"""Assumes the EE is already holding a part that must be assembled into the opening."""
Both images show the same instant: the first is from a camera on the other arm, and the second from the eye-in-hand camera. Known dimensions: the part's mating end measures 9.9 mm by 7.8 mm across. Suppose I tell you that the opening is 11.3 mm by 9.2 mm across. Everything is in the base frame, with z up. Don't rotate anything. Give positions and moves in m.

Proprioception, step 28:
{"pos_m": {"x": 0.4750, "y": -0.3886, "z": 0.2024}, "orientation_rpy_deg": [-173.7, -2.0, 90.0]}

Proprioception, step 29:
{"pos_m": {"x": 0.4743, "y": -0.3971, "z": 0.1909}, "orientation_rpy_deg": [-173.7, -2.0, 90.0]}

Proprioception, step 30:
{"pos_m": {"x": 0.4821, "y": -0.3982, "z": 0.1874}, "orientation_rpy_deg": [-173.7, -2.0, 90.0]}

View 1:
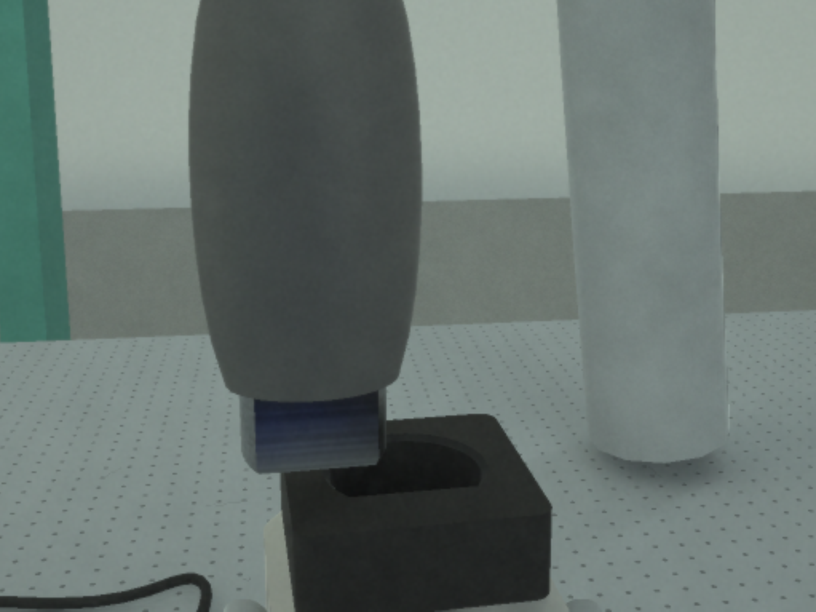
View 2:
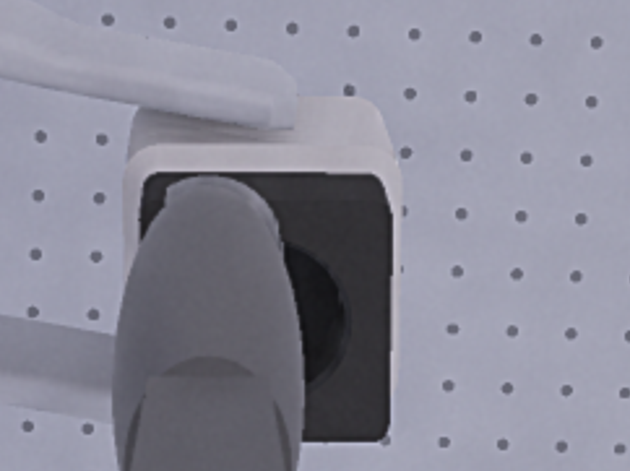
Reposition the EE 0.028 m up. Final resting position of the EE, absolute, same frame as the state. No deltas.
{"x": 0.4821, "y": -0.3982, "z": 0.2154}

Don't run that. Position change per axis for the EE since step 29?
{"x": 0.0078, "y": -0.0011, "z": -0.0035}

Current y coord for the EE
-0.3982
